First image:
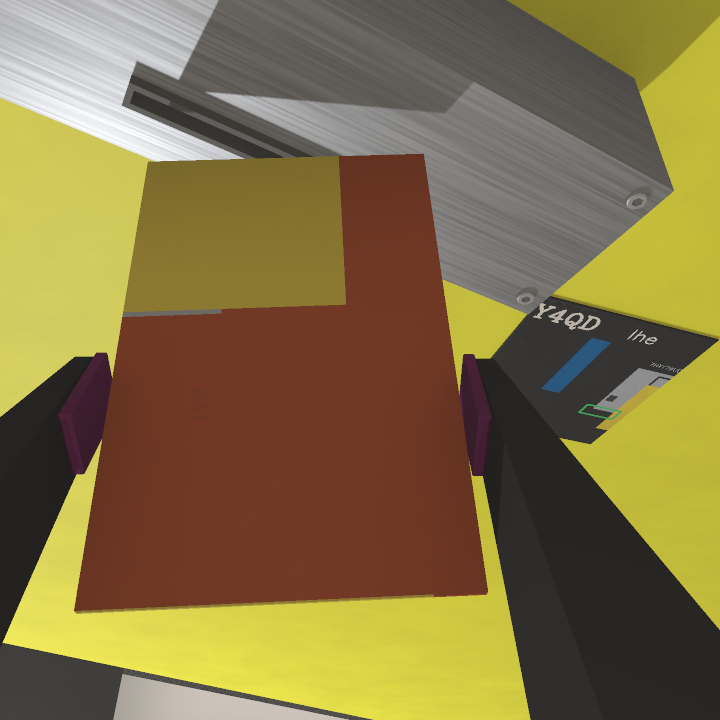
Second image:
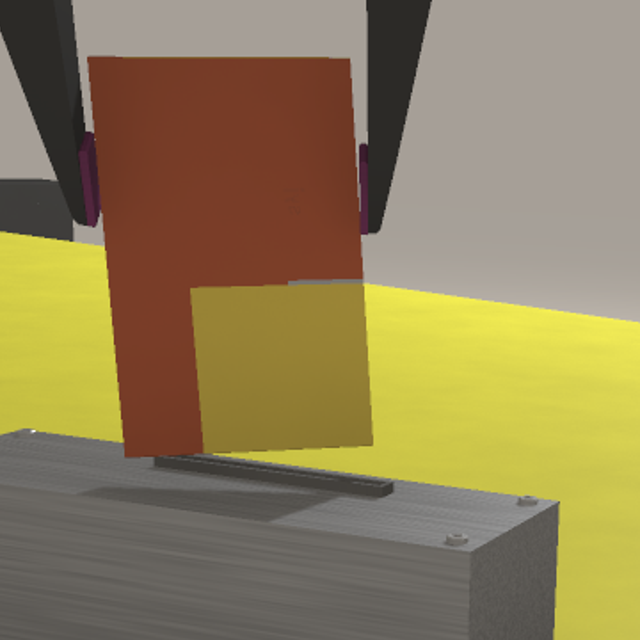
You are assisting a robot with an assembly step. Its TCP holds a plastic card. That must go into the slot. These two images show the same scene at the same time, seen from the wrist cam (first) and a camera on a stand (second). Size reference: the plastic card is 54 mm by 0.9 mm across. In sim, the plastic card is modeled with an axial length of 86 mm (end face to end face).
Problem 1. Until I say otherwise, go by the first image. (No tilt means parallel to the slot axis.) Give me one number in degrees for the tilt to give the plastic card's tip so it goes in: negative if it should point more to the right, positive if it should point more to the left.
-4°
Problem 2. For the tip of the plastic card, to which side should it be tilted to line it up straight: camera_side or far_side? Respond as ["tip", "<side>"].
["tip", "far_side"]
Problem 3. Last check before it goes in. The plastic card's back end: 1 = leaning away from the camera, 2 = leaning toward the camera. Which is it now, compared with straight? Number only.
1
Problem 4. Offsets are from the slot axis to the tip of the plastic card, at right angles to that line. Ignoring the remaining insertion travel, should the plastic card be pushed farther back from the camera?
Yes.
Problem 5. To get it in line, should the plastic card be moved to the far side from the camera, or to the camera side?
To the far side from the camera, 4 mm.
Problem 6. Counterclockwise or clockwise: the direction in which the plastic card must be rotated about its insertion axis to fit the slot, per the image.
clockwise
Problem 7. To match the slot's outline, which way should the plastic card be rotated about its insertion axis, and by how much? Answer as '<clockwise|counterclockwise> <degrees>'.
clockwise 29
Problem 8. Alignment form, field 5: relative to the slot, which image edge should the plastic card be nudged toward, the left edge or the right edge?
Left edge
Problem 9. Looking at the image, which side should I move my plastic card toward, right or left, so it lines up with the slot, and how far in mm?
Left, 4 mm
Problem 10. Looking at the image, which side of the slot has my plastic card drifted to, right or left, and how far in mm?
Right, 4 mm
